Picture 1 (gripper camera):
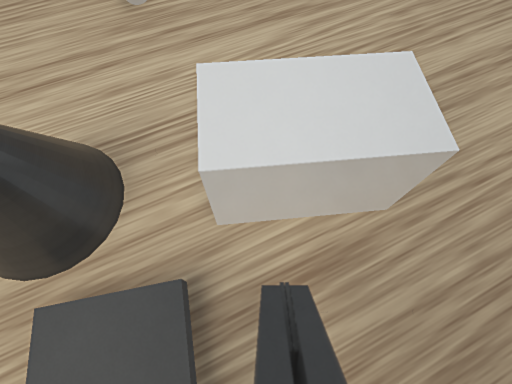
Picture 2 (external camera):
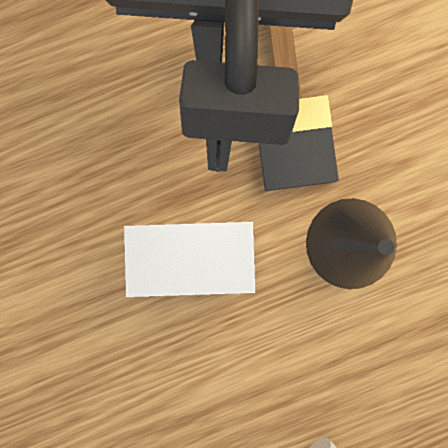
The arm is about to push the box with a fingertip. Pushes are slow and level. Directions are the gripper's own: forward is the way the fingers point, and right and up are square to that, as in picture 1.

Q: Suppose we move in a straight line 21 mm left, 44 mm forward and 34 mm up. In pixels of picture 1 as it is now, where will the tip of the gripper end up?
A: (224, 148)

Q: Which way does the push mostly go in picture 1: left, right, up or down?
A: up

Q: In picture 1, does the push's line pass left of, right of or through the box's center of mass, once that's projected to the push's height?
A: Left of it

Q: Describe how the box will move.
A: It slides, and turns clockwise by about 20° (seen from above).
